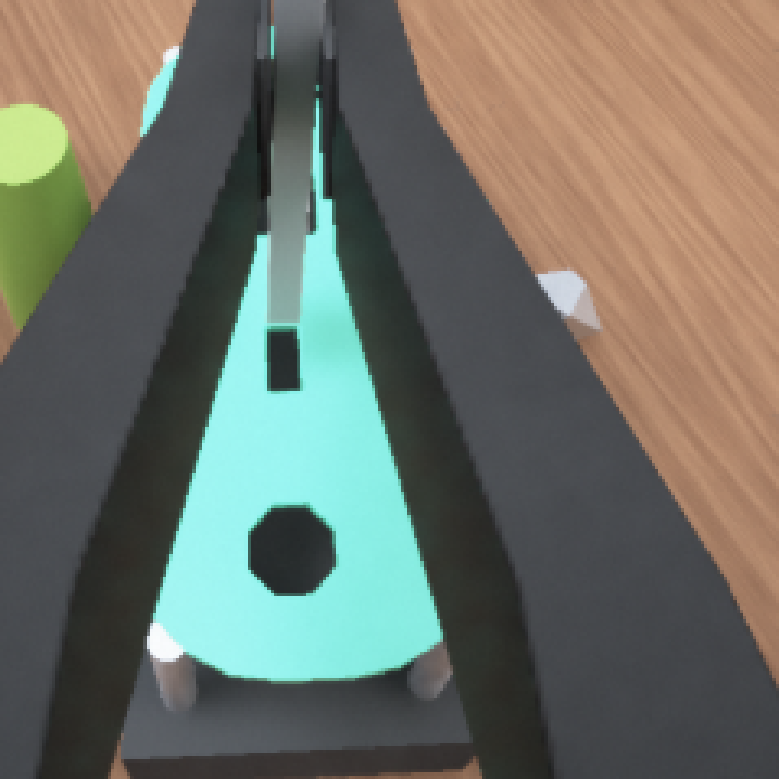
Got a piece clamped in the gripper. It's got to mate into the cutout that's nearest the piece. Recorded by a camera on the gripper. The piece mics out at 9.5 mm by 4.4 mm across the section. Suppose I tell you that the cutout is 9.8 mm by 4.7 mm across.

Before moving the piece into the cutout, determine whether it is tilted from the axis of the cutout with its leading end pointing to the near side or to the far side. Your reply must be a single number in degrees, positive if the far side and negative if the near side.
0

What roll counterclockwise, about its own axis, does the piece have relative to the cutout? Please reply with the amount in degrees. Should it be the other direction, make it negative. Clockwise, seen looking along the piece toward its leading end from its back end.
-3

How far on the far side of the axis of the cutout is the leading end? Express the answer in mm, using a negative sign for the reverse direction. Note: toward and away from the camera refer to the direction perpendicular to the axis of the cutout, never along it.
2.7

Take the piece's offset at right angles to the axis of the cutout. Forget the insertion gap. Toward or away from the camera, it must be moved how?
Toward the camera

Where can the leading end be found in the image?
(283, 292)

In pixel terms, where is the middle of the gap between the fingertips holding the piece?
(295, 31)

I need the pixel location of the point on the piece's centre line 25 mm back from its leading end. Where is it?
(288, 191)

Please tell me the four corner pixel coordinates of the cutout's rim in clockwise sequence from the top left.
(265, 325), (298, 324), (301, 390), (267, 391)

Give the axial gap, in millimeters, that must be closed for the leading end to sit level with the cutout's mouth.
14.3 mm

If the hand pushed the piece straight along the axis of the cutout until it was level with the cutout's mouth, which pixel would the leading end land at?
(281, 339)

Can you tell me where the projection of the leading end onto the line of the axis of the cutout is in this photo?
(285, 311)
